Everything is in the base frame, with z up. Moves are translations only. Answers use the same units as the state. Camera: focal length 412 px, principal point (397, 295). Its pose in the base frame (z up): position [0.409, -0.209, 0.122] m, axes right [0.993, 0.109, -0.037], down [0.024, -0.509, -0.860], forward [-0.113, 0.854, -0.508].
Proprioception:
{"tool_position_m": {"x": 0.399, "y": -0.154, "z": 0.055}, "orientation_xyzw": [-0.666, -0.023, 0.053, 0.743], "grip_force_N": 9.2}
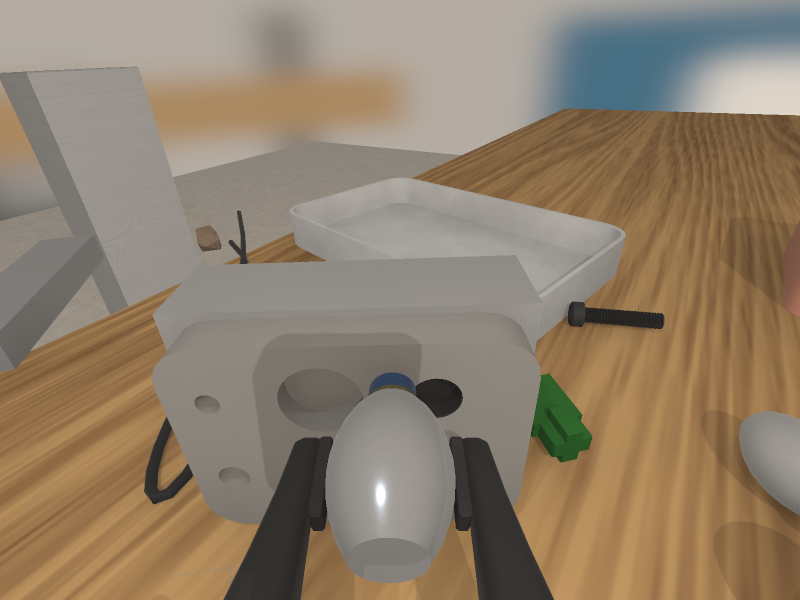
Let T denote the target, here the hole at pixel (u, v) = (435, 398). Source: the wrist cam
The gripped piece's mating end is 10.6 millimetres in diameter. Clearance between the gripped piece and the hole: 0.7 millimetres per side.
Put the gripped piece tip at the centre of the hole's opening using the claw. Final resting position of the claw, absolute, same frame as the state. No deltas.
{"x": 0.409, "y": -0.151, "z": 0.050}
